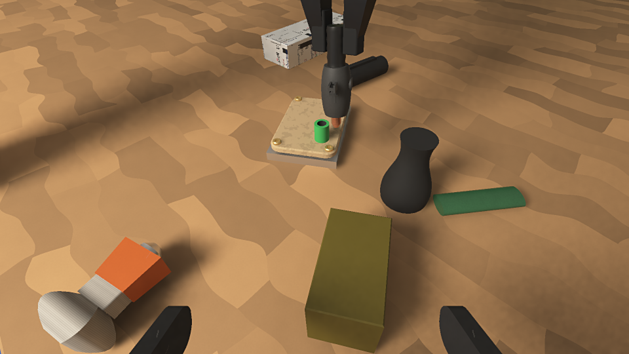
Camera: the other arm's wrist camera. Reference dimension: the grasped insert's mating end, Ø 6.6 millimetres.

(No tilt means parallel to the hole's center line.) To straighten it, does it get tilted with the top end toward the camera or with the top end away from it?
Top toward
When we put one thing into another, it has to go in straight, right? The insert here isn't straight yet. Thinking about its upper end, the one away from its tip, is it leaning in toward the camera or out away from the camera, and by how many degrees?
Out away from the camera, 10 degrees.
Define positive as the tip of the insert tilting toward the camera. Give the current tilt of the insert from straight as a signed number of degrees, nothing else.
10
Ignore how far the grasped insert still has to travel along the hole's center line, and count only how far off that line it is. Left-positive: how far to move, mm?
10 mm
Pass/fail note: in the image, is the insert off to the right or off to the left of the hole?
Off to the right
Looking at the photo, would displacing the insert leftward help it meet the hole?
Yes
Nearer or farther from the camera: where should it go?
farther
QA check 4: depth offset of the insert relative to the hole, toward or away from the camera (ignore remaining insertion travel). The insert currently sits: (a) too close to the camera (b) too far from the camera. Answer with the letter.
a
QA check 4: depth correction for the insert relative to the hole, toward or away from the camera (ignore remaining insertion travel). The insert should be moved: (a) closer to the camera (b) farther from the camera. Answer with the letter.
b
